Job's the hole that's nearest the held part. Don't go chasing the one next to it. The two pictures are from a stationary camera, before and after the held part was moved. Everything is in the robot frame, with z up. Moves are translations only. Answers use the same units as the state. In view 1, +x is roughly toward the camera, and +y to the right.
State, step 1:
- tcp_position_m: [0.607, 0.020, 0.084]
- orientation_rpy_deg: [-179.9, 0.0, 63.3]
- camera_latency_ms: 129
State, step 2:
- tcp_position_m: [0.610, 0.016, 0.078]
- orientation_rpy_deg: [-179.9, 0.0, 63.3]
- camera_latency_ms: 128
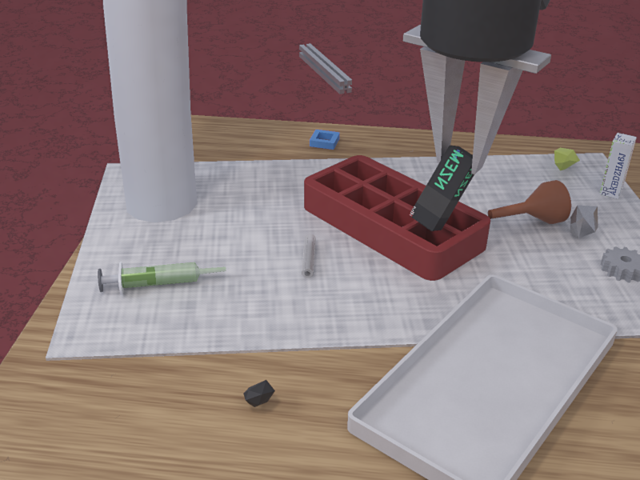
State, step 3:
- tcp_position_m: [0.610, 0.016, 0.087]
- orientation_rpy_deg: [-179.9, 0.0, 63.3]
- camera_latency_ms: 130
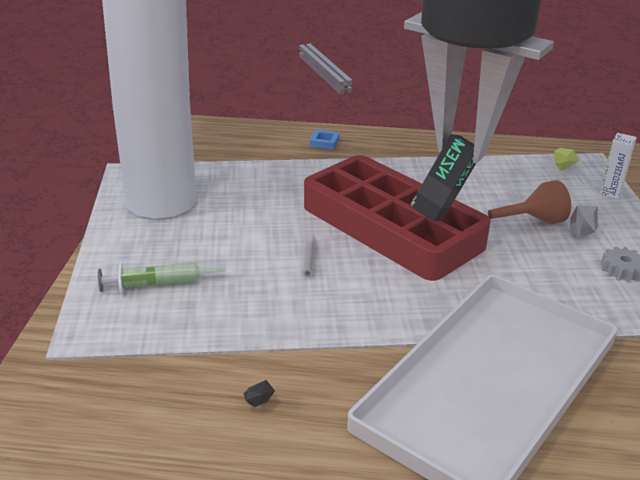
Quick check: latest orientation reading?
[-179.9, 0.0, 63.3]
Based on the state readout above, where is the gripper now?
[0.610, 0.016, 0.087]
